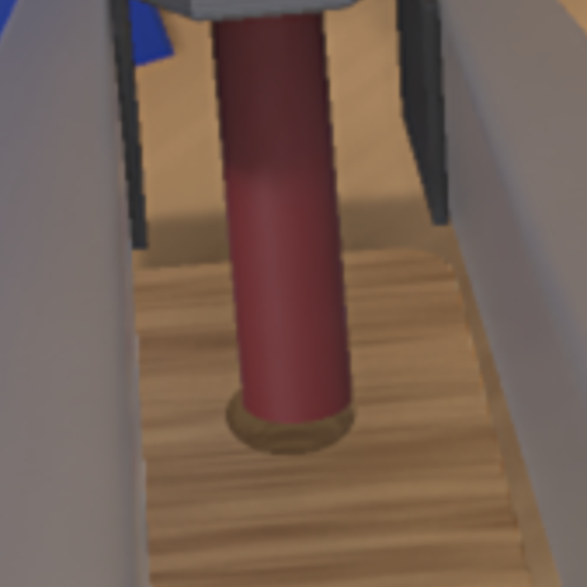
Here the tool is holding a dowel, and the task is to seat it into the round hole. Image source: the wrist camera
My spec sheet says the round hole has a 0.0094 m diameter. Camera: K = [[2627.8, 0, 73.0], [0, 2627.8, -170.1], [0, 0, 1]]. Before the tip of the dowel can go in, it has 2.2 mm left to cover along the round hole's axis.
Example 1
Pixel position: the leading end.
(297,399)

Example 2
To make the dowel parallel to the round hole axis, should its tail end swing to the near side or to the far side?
near side

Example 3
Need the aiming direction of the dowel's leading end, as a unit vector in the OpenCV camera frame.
[0.09, 0.98, 0.20]

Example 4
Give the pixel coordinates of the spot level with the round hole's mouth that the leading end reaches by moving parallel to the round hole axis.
(299,423)

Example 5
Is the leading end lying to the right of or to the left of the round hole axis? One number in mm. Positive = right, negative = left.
0.6

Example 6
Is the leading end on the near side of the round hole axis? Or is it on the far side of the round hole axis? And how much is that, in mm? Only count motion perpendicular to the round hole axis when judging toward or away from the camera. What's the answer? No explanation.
near side, 1.2 mm

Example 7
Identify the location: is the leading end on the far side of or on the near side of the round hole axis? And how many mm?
near side, 1.2 mm

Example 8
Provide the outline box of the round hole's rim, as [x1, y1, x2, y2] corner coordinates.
[225, 371, 355, 455]

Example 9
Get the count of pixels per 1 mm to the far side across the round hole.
9.0

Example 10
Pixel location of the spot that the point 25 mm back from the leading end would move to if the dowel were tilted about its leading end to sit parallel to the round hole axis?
(277,103)

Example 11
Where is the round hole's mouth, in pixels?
(290,412)

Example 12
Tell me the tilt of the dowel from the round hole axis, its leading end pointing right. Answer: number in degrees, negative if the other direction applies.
1

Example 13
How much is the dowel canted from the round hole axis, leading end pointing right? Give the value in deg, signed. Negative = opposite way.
1
